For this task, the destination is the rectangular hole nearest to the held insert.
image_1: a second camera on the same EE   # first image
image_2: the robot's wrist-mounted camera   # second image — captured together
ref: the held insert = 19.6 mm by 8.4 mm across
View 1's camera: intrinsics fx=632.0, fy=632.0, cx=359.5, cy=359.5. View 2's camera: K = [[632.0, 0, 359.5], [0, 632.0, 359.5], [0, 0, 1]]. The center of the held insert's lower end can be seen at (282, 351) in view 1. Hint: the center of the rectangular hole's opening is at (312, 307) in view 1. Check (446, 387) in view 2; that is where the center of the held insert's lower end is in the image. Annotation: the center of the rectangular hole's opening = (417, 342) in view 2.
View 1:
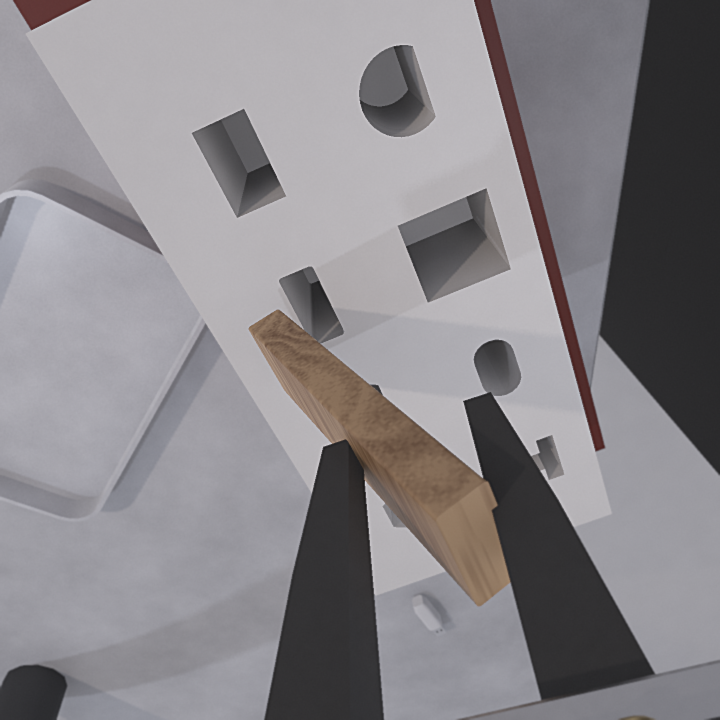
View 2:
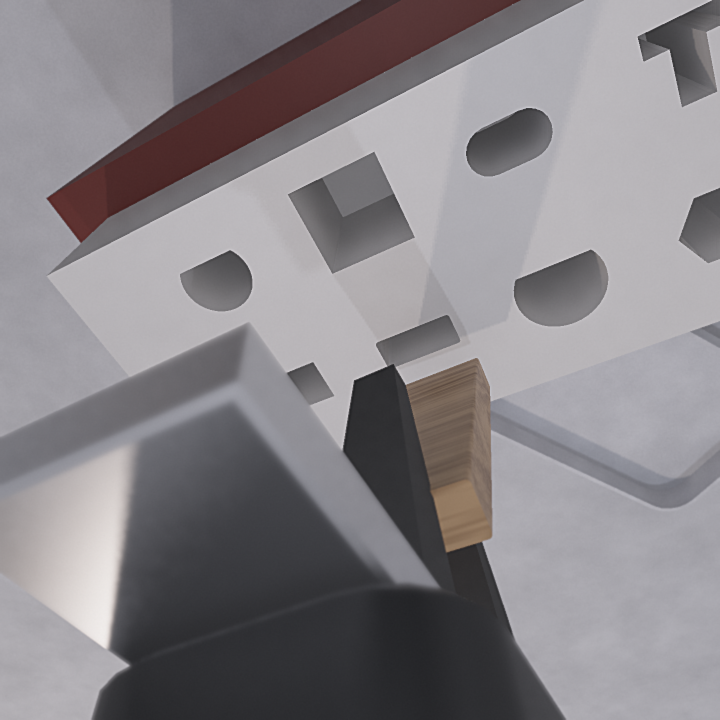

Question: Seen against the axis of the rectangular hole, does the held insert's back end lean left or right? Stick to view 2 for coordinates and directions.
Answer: Left
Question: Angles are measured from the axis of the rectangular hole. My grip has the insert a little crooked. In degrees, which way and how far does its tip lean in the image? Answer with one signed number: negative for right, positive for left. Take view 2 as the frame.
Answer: -6°
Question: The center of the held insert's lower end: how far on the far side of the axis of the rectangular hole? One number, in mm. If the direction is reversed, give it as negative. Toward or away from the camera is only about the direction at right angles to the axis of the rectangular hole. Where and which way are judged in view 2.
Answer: 8
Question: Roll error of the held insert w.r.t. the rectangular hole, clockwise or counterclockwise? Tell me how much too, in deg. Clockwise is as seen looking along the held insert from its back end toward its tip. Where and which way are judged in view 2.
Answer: 0°
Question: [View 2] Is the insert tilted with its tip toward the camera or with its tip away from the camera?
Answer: It's tilted 22° with its tip away from the camera.
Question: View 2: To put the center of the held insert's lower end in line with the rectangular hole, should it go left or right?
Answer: Left
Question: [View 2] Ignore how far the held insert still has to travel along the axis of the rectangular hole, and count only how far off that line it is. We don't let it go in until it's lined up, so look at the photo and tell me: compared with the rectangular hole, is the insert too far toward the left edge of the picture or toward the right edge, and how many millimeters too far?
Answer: Toward the right edge, 6 mm
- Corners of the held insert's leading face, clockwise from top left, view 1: (247, 327), (279, 308), (314, 373), (285, 392)
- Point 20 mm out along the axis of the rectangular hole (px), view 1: (314, 348)
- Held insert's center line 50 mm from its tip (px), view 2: (428, 458)
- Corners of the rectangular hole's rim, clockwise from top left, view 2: (374, 343), (448, 314), (461, 341), (389, 369)
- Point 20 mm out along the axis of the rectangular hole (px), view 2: (420, 388)
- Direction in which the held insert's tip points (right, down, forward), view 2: [0.19, -0.20, 0.96]
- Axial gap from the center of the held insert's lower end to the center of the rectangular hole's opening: 9 mm
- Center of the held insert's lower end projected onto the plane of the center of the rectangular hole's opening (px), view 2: (444, 366)
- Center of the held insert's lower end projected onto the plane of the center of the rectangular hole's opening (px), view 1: (283, 332)
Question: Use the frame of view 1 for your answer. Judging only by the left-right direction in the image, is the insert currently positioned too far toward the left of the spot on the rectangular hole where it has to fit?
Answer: Yes
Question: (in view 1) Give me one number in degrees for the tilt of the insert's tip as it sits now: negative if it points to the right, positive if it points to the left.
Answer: +21°
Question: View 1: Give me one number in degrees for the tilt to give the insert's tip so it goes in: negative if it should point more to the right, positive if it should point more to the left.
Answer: -21°
